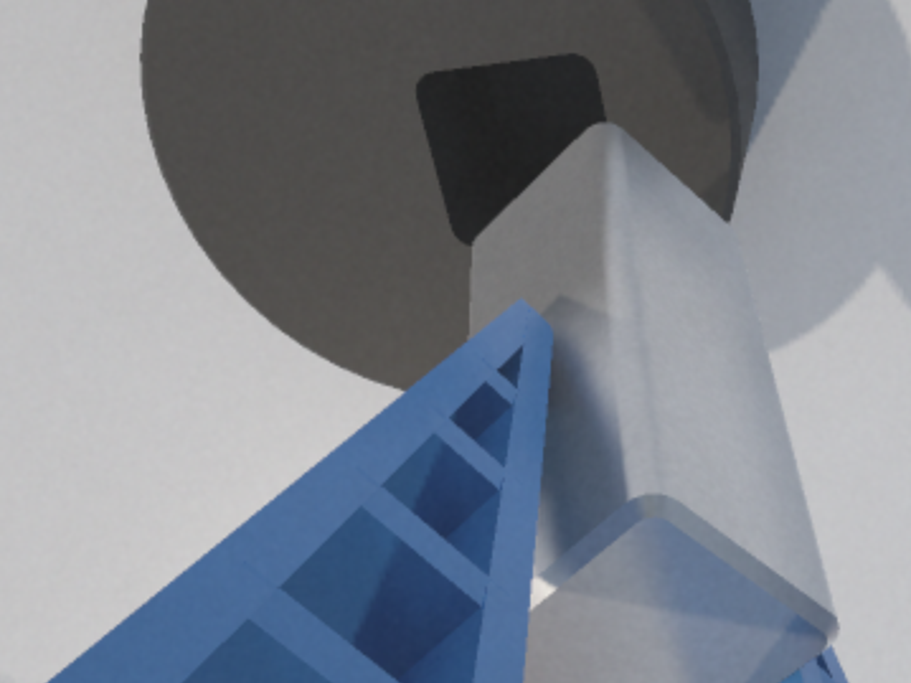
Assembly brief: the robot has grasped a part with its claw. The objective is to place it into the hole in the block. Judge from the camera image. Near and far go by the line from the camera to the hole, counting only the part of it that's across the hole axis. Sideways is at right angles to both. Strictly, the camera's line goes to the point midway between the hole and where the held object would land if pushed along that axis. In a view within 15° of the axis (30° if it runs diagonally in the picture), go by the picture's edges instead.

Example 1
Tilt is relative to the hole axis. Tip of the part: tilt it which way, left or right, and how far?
14° to the right
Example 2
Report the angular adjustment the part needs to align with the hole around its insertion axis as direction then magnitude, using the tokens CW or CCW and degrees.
CW 34
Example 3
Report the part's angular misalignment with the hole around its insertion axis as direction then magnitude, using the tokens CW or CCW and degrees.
CCW 34
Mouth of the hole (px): x=521, y=154
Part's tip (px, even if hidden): x=606, y=242
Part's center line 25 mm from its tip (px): x=620, y=364
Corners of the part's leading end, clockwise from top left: x=477, y=246, x=603, y=122, x=732, y=238, x=608, y=349
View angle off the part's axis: 29°
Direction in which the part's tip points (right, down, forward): [-0.12, -0.62, 0.78]
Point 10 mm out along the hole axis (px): x=504, y=182
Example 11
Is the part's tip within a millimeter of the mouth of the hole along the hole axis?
No
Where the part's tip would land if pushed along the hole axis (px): x=632, y=178
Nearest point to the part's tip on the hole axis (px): x=483, y=215
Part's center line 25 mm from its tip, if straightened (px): x=565, y=340
